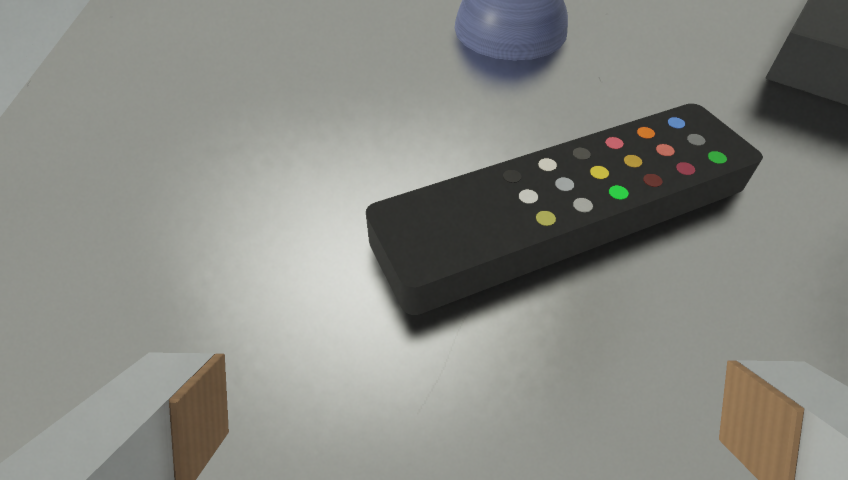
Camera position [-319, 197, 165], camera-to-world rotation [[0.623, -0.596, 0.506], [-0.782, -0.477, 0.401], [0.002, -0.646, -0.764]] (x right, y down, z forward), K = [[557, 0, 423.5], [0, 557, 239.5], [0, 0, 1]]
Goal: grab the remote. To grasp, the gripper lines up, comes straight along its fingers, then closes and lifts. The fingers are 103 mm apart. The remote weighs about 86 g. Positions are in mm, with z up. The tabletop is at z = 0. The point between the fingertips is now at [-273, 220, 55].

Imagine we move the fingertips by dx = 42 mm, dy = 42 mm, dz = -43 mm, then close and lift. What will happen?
It slips out as the fingers close.

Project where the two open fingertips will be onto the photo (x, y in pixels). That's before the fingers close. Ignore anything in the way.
[282, 282] and [589, 286]

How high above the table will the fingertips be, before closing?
12 mm
